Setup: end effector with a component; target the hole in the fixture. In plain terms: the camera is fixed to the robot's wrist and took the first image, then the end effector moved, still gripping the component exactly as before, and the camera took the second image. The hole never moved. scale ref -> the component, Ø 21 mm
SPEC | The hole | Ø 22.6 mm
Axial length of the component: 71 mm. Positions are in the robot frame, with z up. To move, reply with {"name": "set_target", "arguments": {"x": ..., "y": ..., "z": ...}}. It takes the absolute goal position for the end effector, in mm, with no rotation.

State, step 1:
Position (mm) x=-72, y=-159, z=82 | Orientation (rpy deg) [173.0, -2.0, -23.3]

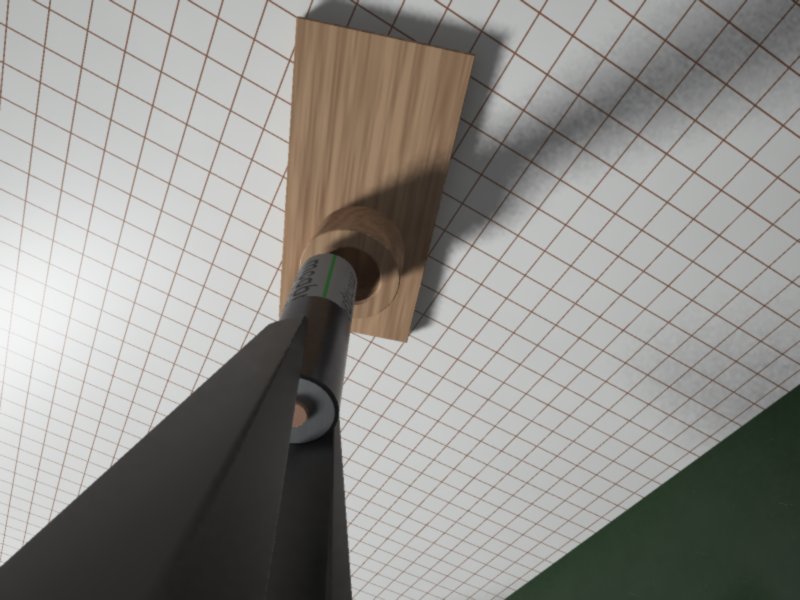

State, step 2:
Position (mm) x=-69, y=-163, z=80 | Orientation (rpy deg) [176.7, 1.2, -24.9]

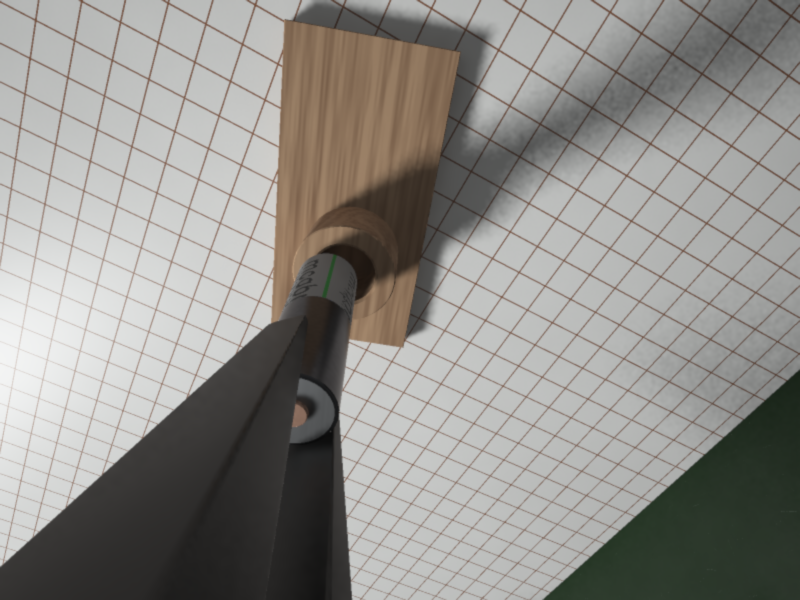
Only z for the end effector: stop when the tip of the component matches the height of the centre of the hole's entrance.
{"name": "set_target", "arguments": {"x": -69, "y": -163, "z": 78}}
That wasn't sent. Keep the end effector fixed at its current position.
{"name": "set_target", "arguments": {"x": -69, "y": -163, "z": 80}}
